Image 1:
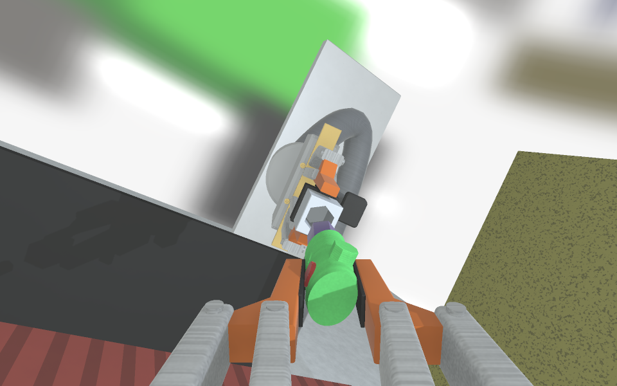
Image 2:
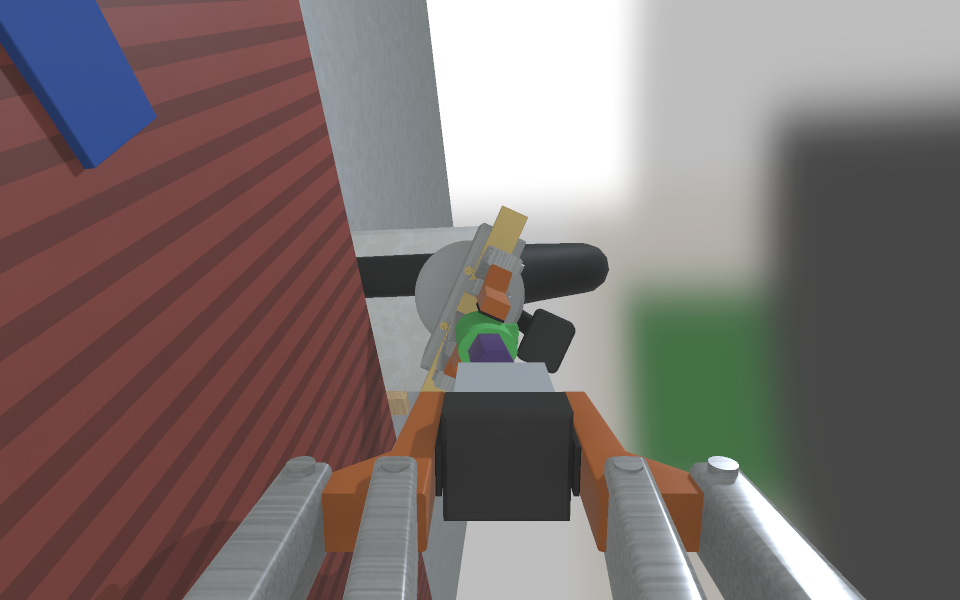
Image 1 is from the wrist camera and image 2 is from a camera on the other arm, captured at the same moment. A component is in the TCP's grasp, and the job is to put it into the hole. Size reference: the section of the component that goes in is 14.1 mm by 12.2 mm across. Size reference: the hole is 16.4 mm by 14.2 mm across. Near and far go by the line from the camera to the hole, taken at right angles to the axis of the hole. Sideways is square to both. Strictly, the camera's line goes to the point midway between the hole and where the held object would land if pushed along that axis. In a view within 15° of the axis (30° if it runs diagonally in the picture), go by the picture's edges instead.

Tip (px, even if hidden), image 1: (322, 233)
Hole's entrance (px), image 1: (319, 219)
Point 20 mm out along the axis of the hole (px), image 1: (324, 229)
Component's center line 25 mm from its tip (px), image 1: (325, 255)
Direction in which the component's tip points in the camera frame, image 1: [-0.02, -0.23, 0.97]
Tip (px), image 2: (495, 369)
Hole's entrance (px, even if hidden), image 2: (501, 398)
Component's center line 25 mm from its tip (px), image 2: (487, 348)
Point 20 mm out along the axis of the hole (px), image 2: (498, 372)
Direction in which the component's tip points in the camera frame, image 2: [0.09, 0.16, -0.98]
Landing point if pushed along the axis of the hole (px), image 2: (497, 403)
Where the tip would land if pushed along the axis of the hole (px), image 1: (316, 219)
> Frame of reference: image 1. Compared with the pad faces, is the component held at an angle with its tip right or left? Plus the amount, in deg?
2° left
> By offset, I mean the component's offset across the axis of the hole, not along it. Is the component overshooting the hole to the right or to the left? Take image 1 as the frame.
left
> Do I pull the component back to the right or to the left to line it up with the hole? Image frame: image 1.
right
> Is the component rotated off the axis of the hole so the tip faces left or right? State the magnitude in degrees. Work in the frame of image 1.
5° right
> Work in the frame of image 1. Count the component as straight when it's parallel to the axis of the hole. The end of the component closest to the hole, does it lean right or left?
It leans right.
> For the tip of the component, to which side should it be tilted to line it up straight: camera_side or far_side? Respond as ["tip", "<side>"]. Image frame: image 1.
["tip", "far_side"]
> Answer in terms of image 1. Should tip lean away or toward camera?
away
